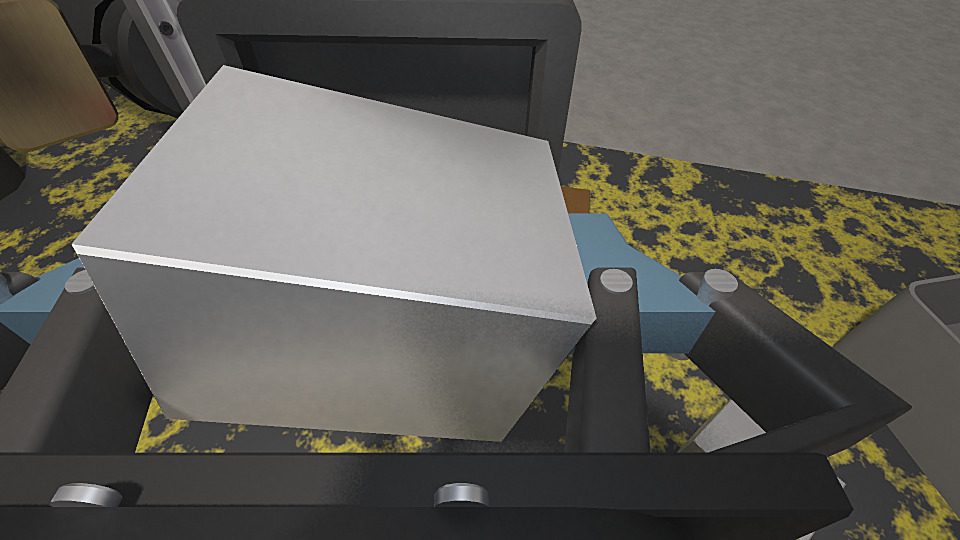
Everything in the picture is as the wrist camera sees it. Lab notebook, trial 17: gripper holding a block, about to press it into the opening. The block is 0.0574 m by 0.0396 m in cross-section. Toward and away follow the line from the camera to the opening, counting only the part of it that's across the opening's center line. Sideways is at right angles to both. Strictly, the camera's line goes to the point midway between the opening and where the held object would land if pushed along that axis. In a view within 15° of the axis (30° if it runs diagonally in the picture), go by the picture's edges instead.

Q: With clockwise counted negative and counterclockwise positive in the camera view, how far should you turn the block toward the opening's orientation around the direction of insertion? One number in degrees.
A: +15°
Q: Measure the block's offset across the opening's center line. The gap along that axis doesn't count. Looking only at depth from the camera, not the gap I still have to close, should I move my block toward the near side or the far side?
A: Toward the near side.
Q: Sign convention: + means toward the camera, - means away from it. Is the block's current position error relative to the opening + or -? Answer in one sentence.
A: The error is -.
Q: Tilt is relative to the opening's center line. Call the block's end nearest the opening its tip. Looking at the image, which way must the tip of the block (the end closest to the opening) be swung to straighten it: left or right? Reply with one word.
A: right
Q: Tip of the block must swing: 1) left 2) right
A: 2
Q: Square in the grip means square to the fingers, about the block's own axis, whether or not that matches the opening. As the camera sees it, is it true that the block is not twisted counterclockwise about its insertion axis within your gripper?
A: Yes
